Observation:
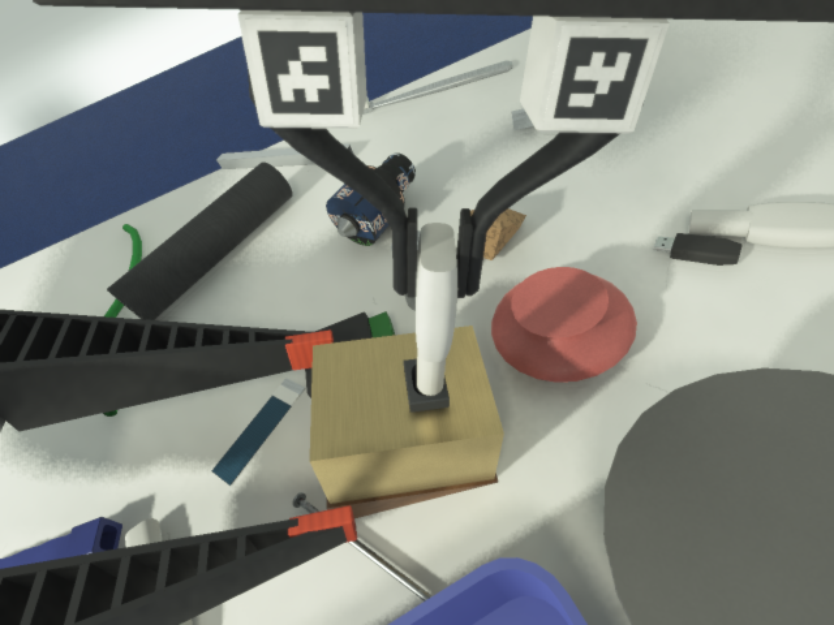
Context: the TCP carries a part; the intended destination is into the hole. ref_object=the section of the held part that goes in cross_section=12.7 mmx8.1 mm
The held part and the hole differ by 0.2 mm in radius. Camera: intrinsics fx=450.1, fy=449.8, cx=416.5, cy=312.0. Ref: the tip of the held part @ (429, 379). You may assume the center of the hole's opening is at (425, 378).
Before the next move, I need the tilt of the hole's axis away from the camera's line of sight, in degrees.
35
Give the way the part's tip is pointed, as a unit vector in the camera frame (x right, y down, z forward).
[-0.01, 0.68, 0.73]
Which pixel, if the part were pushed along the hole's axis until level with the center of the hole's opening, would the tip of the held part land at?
(430, 379)
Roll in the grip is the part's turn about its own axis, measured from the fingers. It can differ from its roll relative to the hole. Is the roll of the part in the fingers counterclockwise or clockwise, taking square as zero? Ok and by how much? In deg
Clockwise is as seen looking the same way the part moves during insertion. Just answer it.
0°
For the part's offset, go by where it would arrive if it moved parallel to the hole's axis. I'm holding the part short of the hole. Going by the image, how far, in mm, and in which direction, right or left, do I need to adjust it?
1 mm, left
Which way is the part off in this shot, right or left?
It's off to the right.
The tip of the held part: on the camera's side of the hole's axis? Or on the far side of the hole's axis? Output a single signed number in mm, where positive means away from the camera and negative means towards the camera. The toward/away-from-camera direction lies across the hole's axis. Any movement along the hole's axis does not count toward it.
-1
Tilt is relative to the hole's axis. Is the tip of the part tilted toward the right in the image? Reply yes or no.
no
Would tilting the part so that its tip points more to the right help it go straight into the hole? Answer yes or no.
yes
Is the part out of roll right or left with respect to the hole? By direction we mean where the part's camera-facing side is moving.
Left
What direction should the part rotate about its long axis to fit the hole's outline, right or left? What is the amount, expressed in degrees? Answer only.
8° right
